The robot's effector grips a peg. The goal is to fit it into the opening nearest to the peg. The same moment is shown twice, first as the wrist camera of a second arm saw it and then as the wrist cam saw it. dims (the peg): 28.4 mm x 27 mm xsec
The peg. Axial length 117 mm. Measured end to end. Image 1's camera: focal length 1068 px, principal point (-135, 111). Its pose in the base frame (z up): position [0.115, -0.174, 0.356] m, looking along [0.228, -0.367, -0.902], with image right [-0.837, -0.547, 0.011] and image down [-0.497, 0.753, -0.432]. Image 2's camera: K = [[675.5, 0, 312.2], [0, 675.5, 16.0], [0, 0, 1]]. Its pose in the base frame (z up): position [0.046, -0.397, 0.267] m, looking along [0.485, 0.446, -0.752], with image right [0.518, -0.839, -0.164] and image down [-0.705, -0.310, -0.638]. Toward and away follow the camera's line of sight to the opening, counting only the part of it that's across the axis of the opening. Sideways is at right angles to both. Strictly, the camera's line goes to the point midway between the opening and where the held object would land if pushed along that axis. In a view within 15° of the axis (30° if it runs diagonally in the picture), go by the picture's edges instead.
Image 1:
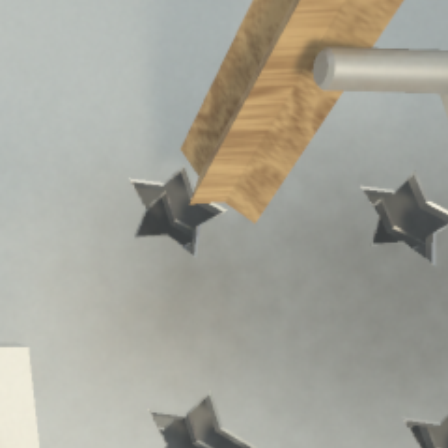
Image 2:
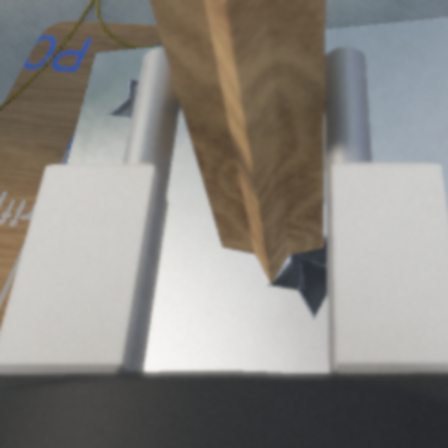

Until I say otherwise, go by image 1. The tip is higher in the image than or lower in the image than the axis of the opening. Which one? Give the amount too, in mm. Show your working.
Tip at (227, 179), opening at (174, 209)
Gap along the axis ≈ 38.2 mm
Pushed straight in, it lands at (188, 226)
Its miss has a component of 17.1 px toward the bottom of the picture
Scale that way ≈ 3.1 px/mm
Offset = 17.1 / 3.1 = 5.5 mm
Final answer: 5.5 mm lower
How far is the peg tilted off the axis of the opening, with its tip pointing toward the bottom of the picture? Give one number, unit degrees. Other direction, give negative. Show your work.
Tip at (227, 179)
50 mm back along its center line: (291, 70)
If it were straight, that would be at (296, 98)
The difference has a component of 30.3 px toward the top of the picture
At about 3.88 px/mm, that's 30.3 / 3.88 = 7.8 mm
Its top leans asin(7.8 / 50) = 9° that way, so its tip points toward the bottom of the picture
Final answer: +9
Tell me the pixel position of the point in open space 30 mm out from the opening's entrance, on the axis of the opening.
(203, 172)
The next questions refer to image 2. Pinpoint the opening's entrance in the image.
(314, 267)
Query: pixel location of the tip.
(273, 232)
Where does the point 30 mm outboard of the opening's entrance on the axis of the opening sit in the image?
(297, 230)
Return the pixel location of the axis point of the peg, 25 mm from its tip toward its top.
(268, 194)
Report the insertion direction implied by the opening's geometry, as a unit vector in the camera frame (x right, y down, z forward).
[0.16, 0.64, 0.75]
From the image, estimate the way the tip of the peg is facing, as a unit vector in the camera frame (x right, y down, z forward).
[0.01, 0.64, 0.77]
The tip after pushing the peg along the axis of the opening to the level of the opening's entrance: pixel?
(297, 279)
